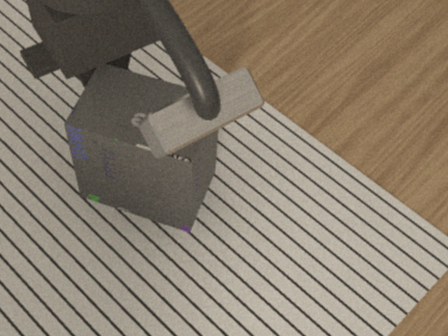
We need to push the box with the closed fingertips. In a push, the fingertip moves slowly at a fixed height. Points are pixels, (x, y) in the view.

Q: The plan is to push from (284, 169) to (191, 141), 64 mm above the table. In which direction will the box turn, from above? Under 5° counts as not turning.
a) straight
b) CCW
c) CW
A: a
